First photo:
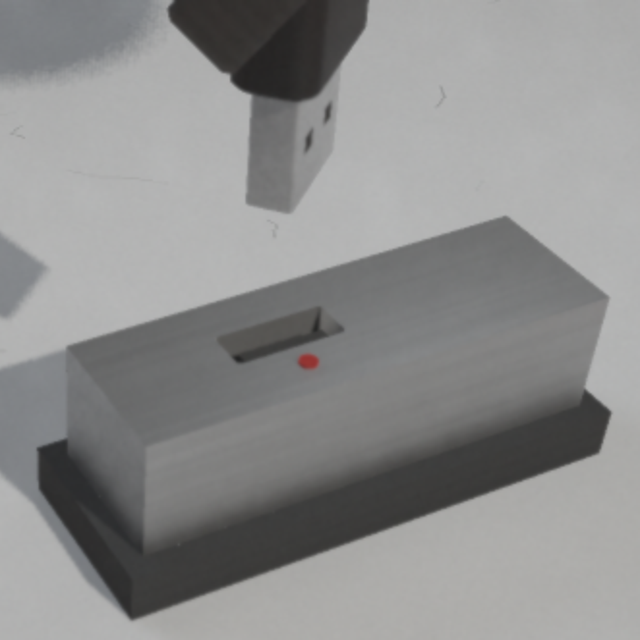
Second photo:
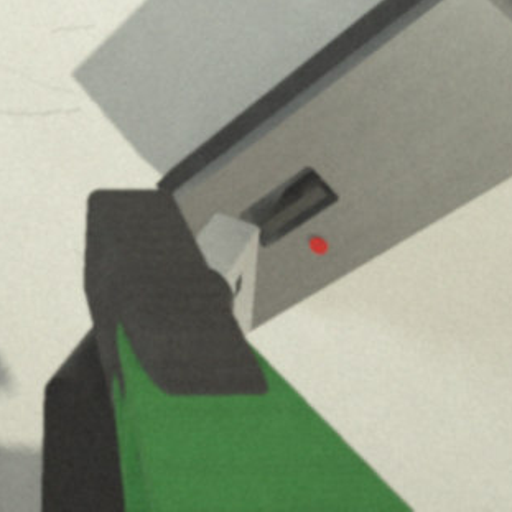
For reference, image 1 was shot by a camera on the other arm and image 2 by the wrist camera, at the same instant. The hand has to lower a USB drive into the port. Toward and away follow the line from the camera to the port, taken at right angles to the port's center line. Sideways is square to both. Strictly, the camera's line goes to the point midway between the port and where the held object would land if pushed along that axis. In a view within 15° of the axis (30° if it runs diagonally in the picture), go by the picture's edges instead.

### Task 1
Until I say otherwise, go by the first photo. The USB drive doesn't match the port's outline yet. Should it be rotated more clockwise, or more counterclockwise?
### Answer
It should be rotated more clockwise.
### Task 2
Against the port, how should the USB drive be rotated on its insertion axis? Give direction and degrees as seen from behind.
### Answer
Clockwise 40°
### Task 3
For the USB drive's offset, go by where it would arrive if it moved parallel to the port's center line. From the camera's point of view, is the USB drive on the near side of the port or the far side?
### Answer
The far side.
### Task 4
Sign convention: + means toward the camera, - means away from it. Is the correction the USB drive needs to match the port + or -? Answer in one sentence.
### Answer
The correction is +.
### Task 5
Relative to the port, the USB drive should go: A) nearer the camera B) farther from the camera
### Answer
A
